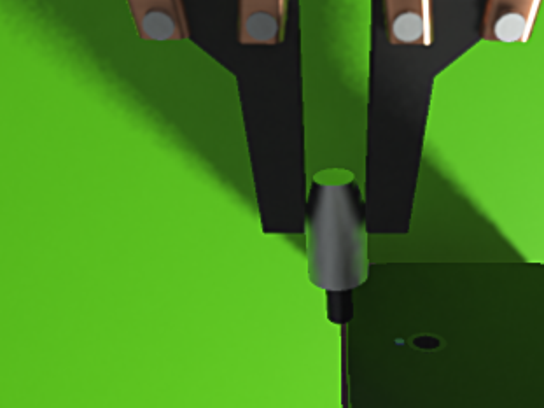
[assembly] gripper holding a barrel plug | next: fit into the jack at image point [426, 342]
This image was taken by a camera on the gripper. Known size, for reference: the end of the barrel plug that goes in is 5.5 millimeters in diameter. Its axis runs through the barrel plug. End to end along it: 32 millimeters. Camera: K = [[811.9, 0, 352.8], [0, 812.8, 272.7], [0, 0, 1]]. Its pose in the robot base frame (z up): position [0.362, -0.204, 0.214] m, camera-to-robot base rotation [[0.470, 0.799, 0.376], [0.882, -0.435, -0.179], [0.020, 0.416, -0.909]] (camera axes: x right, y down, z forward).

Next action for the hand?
Tilt the barrel plug's rear end 7° away from the camera, pivoting on its tip. Shift the barrel plug 18 mm right and 1 mm towards the camera. Then slide it straight in.
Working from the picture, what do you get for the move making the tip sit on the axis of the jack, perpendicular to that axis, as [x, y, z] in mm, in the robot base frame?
[8.6, 15.9, 2.1]
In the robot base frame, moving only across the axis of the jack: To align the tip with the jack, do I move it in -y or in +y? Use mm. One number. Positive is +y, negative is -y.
16
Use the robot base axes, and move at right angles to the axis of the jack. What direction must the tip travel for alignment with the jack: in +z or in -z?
+z
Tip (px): [340, 319]
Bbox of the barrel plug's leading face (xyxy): [331, 314, 349, 324]
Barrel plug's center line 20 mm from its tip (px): [336, 235]
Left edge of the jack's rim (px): [412, 342]
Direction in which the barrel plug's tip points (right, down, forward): [0.03, 0.86, 0.52]
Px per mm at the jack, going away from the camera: 2.4
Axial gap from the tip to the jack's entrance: 4 mm
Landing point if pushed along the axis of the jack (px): [340, 337]
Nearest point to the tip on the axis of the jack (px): [427, 324]
